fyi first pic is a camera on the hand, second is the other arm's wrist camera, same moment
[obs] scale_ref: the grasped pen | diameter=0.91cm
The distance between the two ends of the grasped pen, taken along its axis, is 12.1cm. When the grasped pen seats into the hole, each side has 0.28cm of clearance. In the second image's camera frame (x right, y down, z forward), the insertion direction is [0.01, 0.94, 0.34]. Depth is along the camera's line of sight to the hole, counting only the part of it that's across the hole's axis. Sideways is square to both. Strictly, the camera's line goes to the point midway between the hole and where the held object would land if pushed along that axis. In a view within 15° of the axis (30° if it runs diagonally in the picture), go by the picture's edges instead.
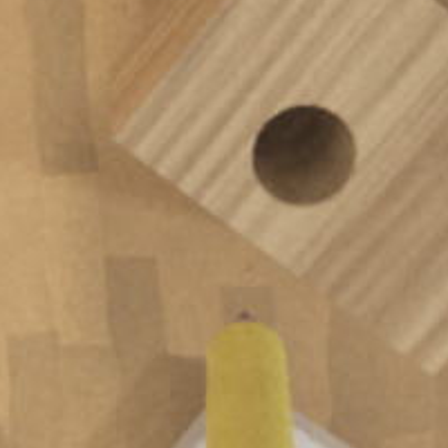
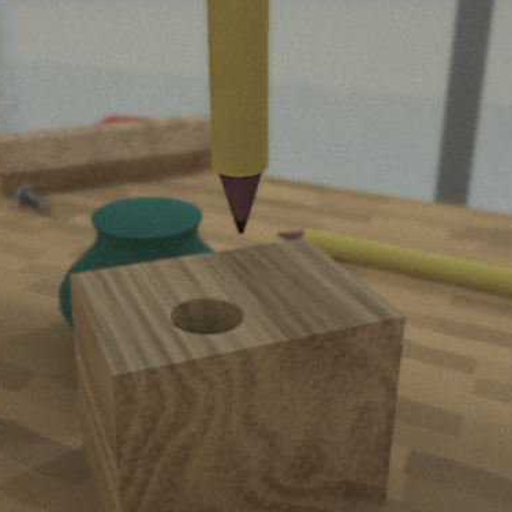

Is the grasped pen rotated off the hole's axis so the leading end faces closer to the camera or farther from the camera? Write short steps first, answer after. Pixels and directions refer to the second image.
If it were straight, the grasped pen would be seen about 67° from end-on
It's seen about 62° from end-on
Its back end leans 67 - 62 = 5° closer to the camera, so its leading end points farther from the camera
Answer: Farther
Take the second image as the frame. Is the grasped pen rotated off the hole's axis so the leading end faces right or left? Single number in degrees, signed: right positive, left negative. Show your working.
Leading end at (241, 233)
30 mm back along its center line: (238, 56)
If it were straight, that would be at (244, 52)
The difference has a component of 5.8 px left
At about 6.63 px/mm, that's 5.8 / 6.63 = 0.9 mm
Its back end leans asin(0.9 / 30) = 2° that way, so its leading end points right
Answer: 2
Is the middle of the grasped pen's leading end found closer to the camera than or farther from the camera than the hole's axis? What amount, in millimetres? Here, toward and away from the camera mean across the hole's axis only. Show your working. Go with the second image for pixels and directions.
The second image: leading end at (241, 233), hole at (206, 314)
The first image: leading end at (244, 314), hole at (304, 156)
Let g be the gap along the axis, d the offset away from the second image's camera, and s the offset to the right in the second image
s ≈ 6.2 mm
In the second image it looks 13.5 mm out along the axis: 0.87 g + 0.5 d - 0.01 s = 13.5
In the first image it looks -16.2 mm across the axis (right is positive): 1.0 d = -16.2
Solving: g = 24.9 mm, d = -16.2 mm
Answer: 16.2 mm closer
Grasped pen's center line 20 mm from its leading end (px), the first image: (247, 386)
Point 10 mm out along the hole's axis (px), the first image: (315, 177)
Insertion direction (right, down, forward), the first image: [-0.04, -0.31, 0.95]
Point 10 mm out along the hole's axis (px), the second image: (206, 269)
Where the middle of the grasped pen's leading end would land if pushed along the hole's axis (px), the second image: (238, 360)
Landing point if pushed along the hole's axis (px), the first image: (225, 248)
